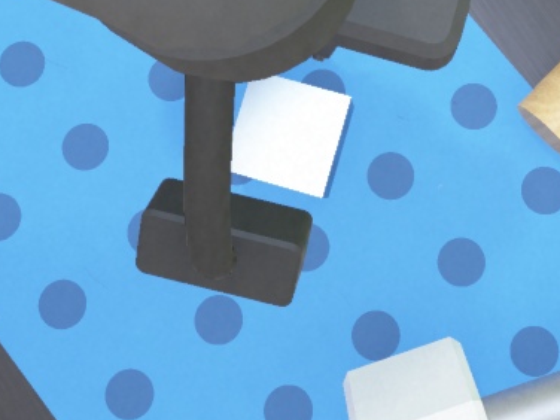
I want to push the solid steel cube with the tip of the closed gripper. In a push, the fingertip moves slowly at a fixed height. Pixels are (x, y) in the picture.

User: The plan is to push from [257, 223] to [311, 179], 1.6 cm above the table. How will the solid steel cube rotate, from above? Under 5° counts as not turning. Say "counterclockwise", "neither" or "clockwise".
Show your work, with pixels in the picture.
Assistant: In the picture, it goes mostly right.
The center of mass is at [291, 136].
The push's line passes below the center of mass.
Pushing right, below the center of mass, turns it counterclockwise.
Answer: counterclockwise
